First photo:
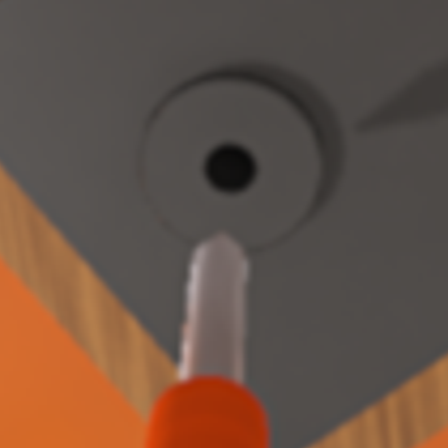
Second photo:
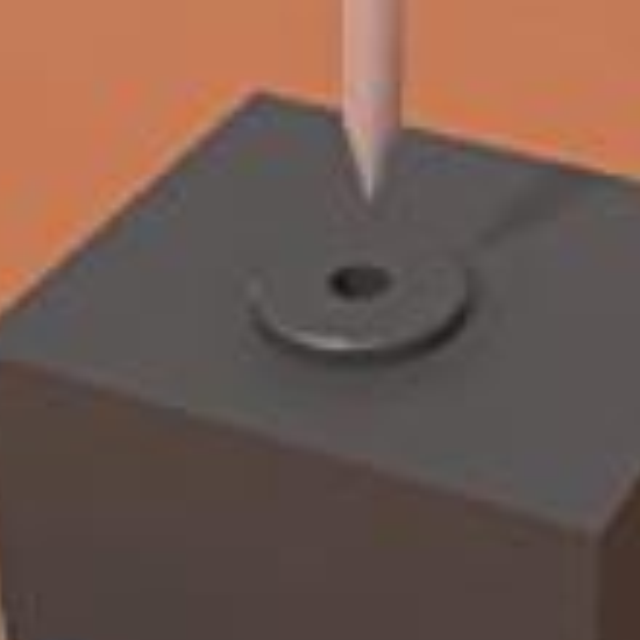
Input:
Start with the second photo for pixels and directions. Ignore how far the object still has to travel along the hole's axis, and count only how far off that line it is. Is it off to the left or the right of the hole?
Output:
right
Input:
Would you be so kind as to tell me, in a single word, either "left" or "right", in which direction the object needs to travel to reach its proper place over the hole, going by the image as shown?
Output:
left
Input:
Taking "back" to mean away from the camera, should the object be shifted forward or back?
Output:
back
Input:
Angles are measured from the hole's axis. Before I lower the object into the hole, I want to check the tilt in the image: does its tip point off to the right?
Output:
No
